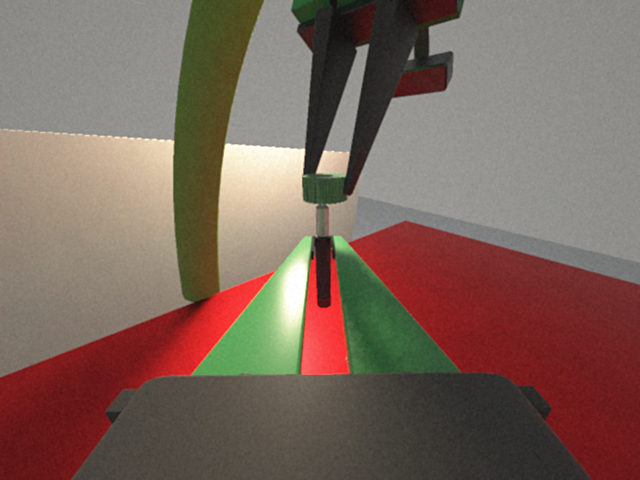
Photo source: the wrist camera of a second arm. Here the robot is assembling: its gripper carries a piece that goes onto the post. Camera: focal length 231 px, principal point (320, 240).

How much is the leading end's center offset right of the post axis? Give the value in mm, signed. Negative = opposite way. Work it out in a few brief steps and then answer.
Leading end at (325, 199), post at (322, 205)
Gap along the axis ≈ 4.2 mm
Pushed straight on, it lands at (325, 205)
Its miss has a component of 3.0 px right
Scale that way ≈ 1.54 px/mm
Offset = 3.0 / 1.54 = 1.9 mm
Final answer: 1.9
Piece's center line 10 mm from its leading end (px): (324, 183)
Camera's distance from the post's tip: 15.2 cm
